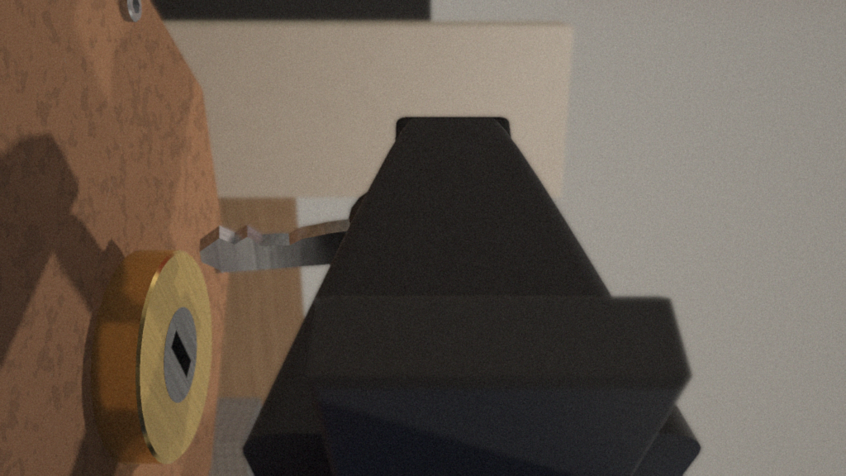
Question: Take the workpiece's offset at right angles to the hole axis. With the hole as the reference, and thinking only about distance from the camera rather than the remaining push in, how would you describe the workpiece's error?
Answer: Closer to the camera than the target
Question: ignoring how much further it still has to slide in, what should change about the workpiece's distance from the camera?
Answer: make it farther
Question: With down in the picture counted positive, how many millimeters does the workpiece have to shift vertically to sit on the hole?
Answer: 14.9 mm
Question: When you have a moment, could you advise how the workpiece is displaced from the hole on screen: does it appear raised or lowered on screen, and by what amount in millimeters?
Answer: Raised, 14.9 mm
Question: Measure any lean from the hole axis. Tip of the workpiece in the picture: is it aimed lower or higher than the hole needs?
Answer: lower
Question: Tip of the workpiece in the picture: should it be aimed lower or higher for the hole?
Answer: higher
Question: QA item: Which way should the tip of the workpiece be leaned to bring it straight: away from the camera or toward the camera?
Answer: The tip should be leaned 11° away from the camera.
